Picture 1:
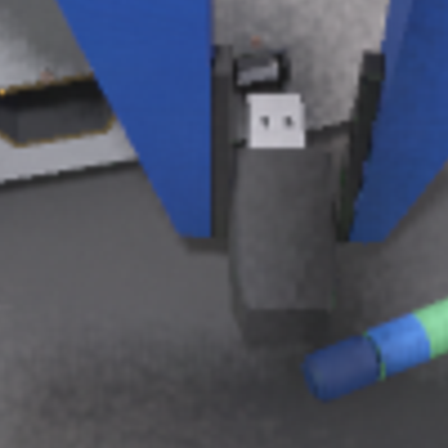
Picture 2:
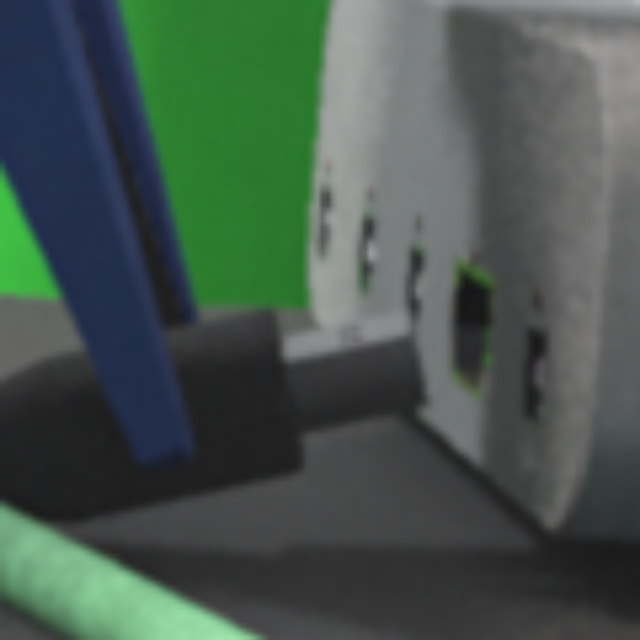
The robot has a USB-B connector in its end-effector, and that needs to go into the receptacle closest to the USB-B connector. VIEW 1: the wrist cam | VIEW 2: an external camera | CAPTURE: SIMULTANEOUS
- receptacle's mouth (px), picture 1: (260, 77)
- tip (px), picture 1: (272, 107)
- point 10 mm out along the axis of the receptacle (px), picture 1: (270, 110)
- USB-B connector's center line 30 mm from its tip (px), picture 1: (282, 270)
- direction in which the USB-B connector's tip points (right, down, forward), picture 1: [-0.05, -0.83, 0.55]
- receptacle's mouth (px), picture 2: (534, 374)
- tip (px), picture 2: (420, 359)
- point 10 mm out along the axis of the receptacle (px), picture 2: (425, 367)
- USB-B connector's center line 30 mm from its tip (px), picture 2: (93, 431)
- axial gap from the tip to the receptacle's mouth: 10.6 mm
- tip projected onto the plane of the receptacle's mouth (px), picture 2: (536, 367)
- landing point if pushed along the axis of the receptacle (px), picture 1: (261, 72)
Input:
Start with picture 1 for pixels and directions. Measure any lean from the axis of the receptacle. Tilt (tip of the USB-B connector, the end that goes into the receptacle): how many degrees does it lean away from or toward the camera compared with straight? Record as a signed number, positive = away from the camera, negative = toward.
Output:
-16°
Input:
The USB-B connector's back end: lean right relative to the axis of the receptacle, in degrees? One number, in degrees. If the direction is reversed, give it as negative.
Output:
-11
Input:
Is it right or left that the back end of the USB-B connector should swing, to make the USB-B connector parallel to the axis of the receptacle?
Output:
right
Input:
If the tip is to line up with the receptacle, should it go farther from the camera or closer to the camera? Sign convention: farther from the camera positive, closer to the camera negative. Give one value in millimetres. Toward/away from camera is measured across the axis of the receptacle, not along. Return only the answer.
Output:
0.7
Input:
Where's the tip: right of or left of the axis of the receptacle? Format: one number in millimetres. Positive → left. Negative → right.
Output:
-0.5
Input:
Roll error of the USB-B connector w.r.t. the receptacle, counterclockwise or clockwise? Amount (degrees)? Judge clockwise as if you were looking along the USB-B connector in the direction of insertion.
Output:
clockwise, 8°
